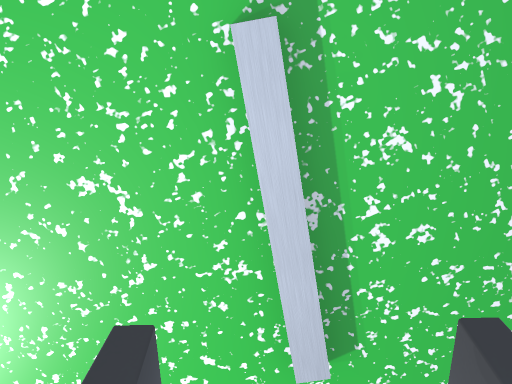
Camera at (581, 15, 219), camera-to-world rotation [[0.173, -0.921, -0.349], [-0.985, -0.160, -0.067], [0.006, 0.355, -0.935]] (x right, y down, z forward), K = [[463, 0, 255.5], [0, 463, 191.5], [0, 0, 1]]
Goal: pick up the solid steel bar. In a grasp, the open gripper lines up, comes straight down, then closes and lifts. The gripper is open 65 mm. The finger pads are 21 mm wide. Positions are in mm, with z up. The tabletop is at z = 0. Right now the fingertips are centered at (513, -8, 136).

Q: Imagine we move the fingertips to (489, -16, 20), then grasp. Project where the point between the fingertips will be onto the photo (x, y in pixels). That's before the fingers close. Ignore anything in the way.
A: (285, 233)

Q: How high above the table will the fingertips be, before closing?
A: 20 mm

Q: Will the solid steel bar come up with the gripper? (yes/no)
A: no
